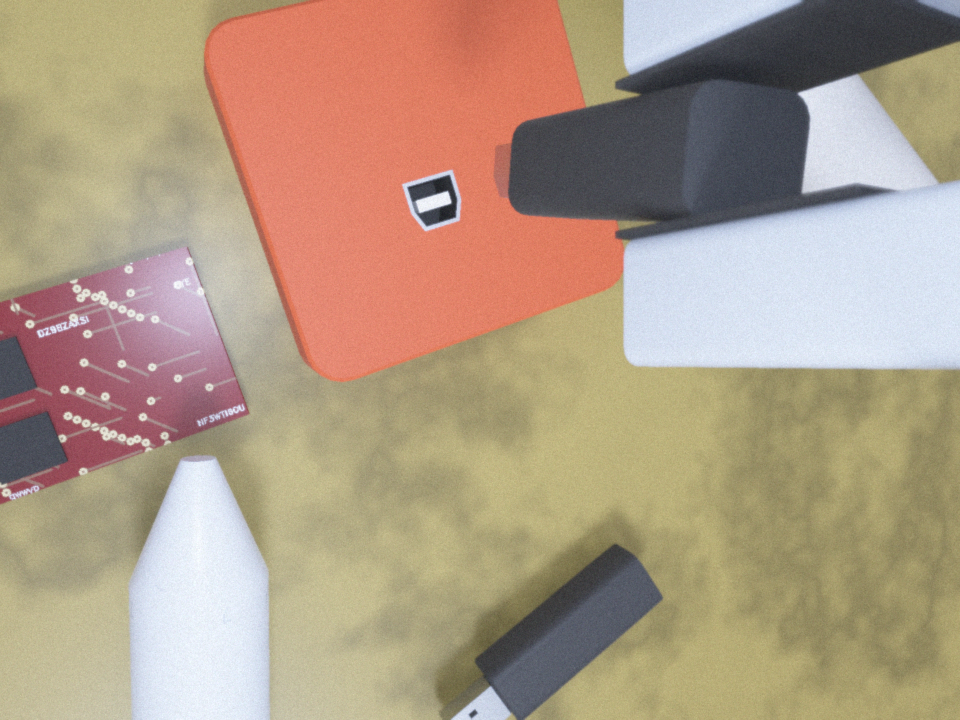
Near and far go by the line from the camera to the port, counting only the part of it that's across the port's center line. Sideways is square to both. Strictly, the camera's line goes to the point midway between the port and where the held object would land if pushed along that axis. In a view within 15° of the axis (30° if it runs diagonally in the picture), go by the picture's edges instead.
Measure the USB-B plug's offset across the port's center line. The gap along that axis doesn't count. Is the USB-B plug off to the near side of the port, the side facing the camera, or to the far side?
far
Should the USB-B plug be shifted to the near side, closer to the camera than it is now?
Yes
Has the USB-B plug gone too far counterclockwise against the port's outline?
No
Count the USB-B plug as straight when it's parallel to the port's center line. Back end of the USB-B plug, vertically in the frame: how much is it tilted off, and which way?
6°, down
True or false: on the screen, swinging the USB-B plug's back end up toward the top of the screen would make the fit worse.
False
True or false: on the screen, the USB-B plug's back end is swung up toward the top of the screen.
False
